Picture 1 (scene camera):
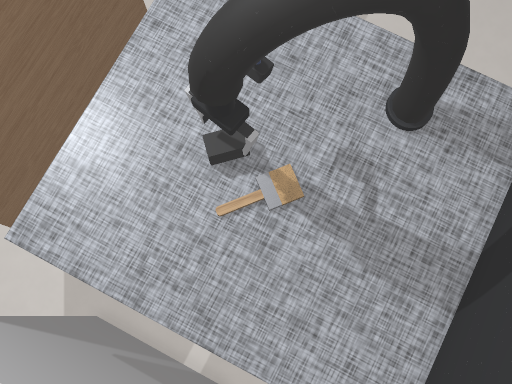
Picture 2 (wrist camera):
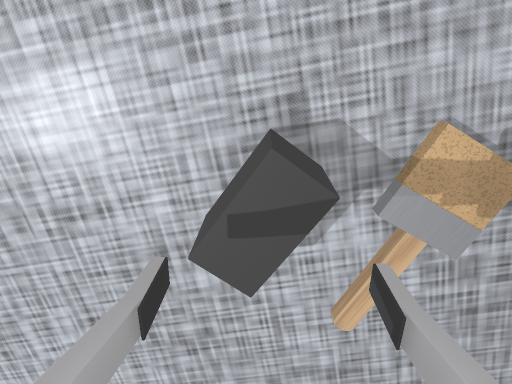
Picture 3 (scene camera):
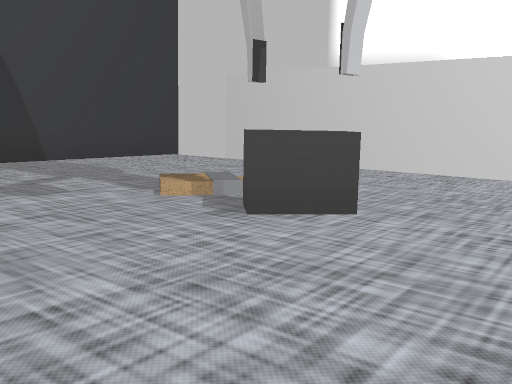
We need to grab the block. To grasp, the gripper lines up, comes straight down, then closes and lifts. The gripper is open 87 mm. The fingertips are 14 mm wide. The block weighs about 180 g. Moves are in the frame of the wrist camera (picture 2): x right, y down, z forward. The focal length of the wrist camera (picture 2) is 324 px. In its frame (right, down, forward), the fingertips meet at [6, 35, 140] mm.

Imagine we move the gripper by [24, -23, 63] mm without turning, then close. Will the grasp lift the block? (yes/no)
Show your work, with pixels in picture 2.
Open fingertips: [234, 209] and [373, 213]
Their height above the table: 28 mm
Way in: a finger hits the block at [227, 242].
Answer: no

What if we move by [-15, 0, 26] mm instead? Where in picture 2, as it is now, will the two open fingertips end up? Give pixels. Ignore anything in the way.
[152, 258] and [322, 263]

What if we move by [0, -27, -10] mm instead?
[162, 209] and [379, 215]

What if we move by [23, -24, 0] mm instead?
[222, 215] and [425, 220]

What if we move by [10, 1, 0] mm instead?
[191, 273] and [394, 280]

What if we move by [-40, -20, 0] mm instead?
[77, 225] and [277, 231]

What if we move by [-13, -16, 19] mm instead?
[151, 229] and [329, 234]

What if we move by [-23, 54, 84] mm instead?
[168, 318] and [294, 323]

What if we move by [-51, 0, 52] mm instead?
[106, 249] and [252, 253]
